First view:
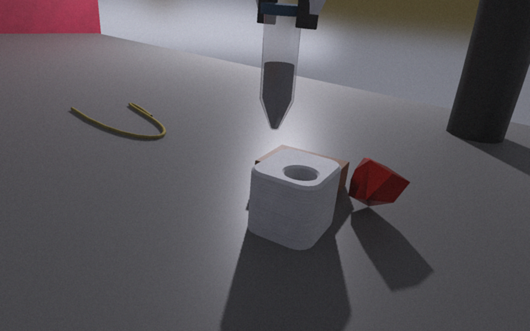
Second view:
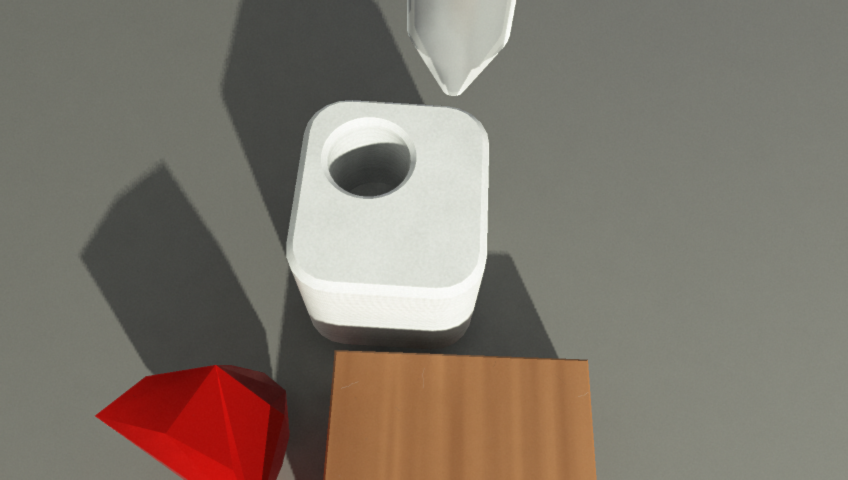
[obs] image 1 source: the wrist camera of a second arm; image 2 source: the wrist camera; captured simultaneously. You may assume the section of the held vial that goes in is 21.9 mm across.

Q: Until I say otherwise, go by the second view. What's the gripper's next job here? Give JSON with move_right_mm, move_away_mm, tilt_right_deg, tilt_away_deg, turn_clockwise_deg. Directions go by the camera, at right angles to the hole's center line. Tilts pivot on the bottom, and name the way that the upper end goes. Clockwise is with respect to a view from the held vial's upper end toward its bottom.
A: {"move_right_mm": -21.2, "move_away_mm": -2.8, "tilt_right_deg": 0, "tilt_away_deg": -2, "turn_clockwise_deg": 0}
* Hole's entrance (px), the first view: [301, 172]
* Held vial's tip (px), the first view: [274, 128]
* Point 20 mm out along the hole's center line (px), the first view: [304, 144]
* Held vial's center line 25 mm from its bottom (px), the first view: [277, 91]
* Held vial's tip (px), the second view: [453, 86]
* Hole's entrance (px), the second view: [368, 156]
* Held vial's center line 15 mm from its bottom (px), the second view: [457, 41]
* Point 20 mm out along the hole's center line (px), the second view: [364, 113]
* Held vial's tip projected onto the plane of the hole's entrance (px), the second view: [447, 148]
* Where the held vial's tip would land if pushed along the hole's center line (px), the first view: [271, 166]
